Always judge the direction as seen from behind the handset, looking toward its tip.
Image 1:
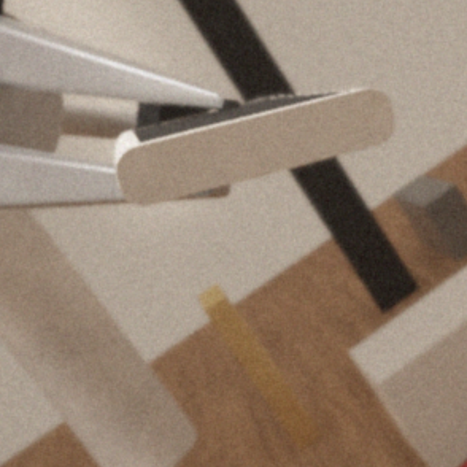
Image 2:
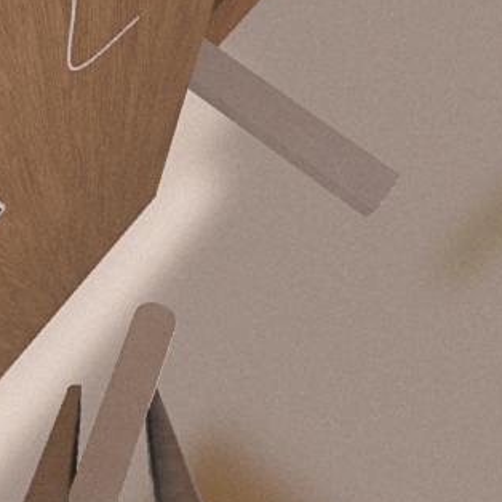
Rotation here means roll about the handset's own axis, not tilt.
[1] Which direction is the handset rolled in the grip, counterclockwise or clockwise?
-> Clockwise
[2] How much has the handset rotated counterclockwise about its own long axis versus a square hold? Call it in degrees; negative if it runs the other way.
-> -21
